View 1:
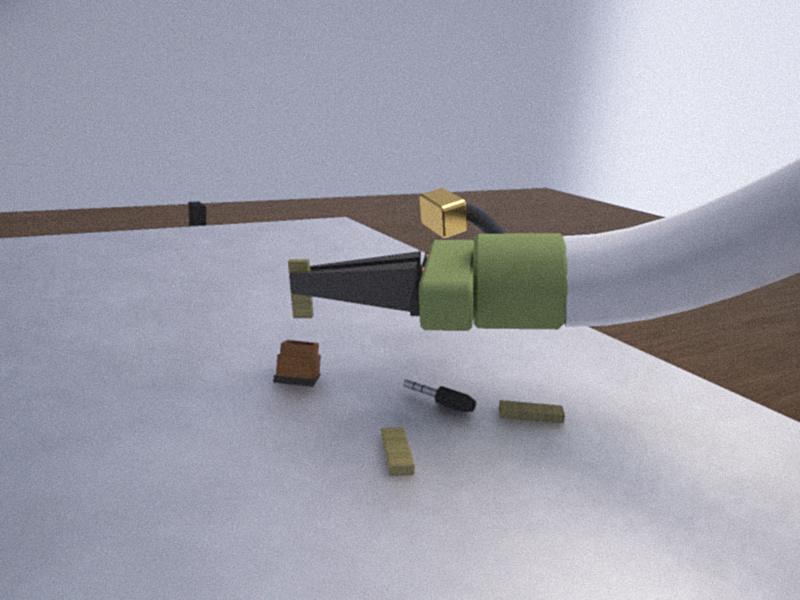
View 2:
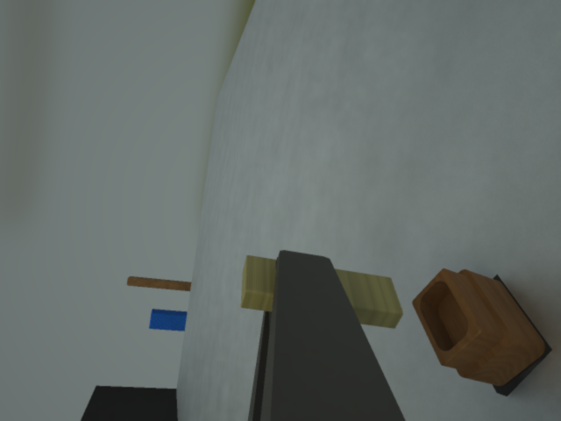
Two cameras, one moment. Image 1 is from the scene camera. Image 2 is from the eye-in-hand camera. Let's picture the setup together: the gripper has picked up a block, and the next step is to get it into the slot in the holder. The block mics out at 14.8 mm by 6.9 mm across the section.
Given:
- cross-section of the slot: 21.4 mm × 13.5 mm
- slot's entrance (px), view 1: [300, 342]
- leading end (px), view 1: [303, 316]
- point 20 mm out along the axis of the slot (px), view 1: [301, 316]
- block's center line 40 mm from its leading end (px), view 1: [299, 265]
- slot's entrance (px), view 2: [442, 314]
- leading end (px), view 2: [392, 302]
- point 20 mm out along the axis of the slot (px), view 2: [391, 299]
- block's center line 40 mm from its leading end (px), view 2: [258, 282]
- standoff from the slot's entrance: 20.0 mm
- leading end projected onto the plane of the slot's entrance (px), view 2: [443, 317]
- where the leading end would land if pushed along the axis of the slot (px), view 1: [301, 343]
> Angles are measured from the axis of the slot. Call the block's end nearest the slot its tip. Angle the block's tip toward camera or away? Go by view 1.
toward
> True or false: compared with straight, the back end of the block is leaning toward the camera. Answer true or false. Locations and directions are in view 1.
true
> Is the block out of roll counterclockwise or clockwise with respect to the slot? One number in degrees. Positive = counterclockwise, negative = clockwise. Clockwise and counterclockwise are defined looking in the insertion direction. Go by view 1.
0.0
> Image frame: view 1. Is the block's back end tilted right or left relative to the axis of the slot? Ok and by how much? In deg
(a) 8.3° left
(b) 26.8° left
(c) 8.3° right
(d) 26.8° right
a
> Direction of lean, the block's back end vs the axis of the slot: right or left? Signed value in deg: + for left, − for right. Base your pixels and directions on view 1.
+8.3
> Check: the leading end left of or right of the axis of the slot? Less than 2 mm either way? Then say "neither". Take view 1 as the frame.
neither
